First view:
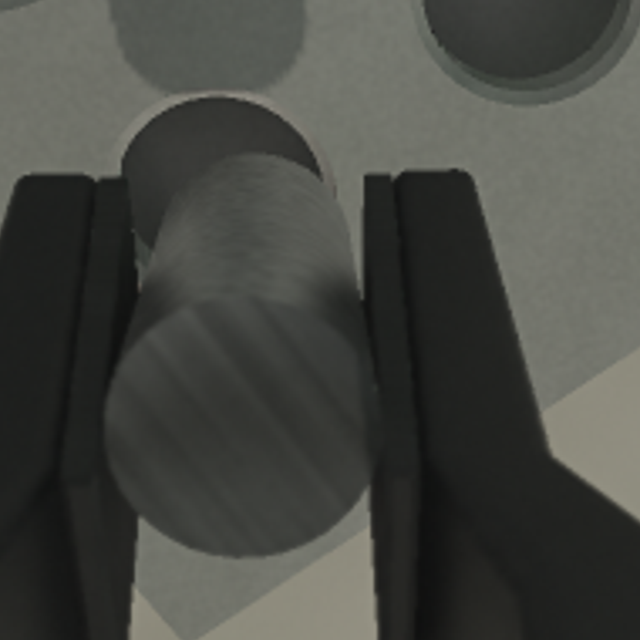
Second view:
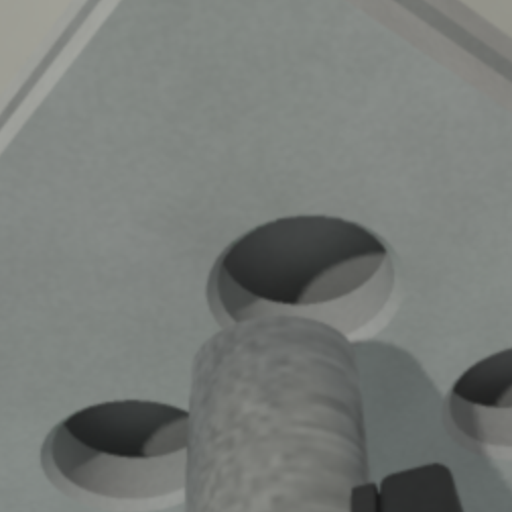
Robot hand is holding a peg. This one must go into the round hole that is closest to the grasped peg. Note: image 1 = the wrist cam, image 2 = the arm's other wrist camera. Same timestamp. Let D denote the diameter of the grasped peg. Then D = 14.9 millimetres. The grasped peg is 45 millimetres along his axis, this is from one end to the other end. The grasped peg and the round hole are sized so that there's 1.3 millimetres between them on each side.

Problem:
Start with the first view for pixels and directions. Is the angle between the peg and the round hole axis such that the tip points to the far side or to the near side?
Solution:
far side
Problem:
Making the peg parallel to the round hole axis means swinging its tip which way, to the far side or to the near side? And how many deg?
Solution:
near side, 4 degrees
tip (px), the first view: (255, 247)
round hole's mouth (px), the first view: (220, 203)
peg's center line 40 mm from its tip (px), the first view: (245, 402)
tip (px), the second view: (275, 369)
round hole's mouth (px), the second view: (307, 290)
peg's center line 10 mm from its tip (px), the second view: (278, 473)
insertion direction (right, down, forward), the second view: [-0.09, -0.54, 0.83]
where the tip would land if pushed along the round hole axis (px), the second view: (273, 291)
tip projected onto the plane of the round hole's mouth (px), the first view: (257, 214)
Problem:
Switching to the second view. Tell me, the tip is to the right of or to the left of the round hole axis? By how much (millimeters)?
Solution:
left, 3.2 mm
